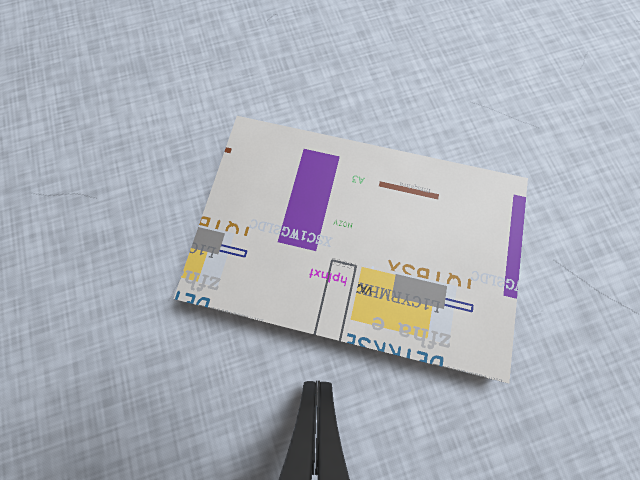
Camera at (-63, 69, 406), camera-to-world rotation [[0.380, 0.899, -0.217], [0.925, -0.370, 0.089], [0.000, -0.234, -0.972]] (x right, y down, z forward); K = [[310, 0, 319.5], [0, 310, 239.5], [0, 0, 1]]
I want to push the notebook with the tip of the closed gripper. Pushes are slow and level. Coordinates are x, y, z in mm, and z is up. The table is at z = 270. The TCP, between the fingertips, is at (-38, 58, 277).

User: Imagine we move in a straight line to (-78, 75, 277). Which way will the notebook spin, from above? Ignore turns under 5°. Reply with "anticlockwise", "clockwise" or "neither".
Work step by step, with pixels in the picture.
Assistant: The push goes from (317, 386) to (319, 273).
In the picture, it goes mostly up.
The center of mass is at (357, 238).
The push's line passes left of the center of mass.
Pushing up, left of the center of mass, turns it clockwise.
Answer: clockwise
